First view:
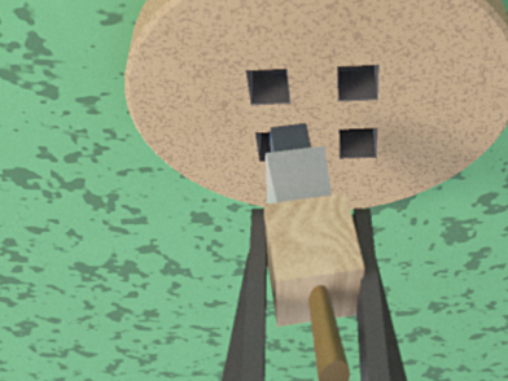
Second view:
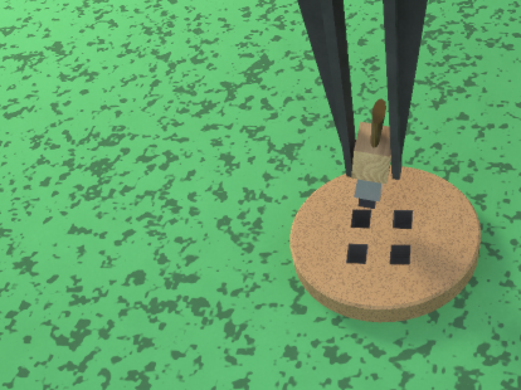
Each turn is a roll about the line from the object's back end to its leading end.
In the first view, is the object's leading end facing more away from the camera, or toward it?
away
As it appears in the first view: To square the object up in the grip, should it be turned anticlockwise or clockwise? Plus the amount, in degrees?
0 deg
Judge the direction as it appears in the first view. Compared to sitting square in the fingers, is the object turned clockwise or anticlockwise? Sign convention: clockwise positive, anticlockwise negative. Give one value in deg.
0
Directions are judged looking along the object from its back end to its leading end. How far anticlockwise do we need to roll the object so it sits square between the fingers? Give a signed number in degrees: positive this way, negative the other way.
0
